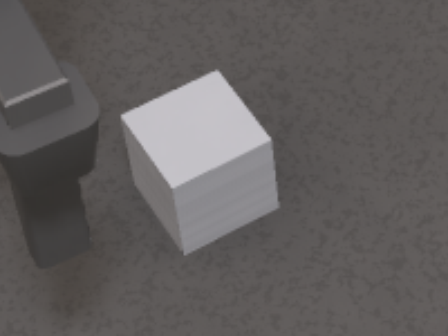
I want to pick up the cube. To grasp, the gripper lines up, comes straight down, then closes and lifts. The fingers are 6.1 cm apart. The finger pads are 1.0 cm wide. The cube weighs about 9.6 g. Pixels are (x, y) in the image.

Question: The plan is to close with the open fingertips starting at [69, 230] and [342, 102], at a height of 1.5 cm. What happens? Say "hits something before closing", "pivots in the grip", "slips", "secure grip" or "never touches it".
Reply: secure grip
